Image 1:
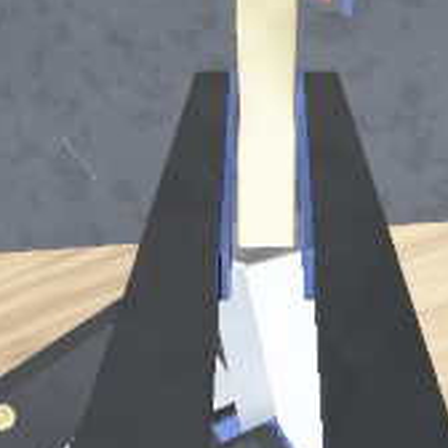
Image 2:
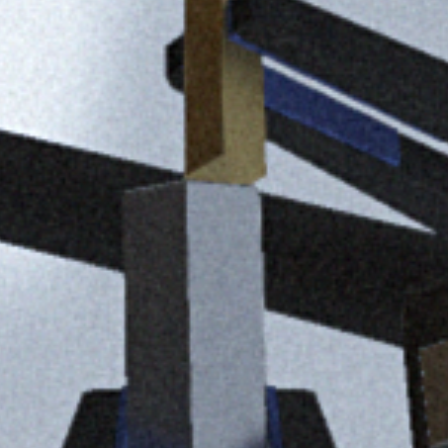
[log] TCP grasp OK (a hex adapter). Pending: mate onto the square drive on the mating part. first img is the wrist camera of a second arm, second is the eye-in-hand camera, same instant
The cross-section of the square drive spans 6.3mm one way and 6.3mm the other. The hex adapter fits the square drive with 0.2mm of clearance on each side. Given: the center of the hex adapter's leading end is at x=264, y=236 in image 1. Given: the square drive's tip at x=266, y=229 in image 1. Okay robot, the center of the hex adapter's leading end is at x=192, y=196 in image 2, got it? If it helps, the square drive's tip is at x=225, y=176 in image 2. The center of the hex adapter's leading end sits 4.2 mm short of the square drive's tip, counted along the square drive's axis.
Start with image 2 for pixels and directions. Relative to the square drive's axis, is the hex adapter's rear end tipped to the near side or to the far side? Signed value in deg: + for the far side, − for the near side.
16
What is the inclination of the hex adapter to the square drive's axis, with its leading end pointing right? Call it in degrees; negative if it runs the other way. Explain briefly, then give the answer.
Leading end at x=192, y=196
20 mm back along its center line: x=197, y=394
If it were straight, that would be at x=193, y=381
The difference has a component of 3.3 px right
At about 10.37 px/mm, that's 3.3 / 10.37 = 0.3 mm
Its rear end leans asin(0.3 / 20) = 1° that way, so its leading end points left
Answer: -1
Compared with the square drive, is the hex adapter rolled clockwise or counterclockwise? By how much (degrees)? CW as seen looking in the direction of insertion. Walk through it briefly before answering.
Across its leading end, its midline runs from x=127, y=190 to x=256, y=201
Matched to the square drive, that would run from x=137, y=186 to x=245, y=205
So it's rolled about 16° counterclockwise
Answer: counterclockwise, 16°
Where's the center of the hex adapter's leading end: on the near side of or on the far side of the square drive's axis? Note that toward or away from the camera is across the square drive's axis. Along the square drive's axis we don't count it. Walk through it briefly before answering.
Image 2: leading end at x=192, y=196, square drive at x=225, y=176
Image 1: leading end at x=264, y=236, square drive at x=266, y=229
Let g be the gap along the axis, d the offset away from image 2's camera, and s the offset to the right in image 2
s ≈ -3.4 mm
In image 2 it looks 1.9 mm out along the axis: 0.87 g + 0.5 d + 0.01 s = 1.9
In image 1 it looks -0.3 mm across the axis (right is positive): 0.75 d - 0.66 s = -0.3
Solving: g = 4.2 mm, d = -3.4 mm
Answer: near side
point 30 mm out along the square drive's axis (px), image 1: x=266, y=435
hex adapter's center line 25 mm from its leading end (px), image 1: x=303, y=424
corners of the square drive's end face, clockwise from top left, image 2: x=182, y=178, x=223, y=154, x=268, y=174, x=227, y=197
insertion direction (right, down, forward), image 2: [0.00, -0.90, 0.44]
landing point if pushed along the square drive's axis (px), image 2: x=192, y=160
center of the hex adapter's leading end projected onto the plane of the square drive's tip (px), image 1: x=264, y=206
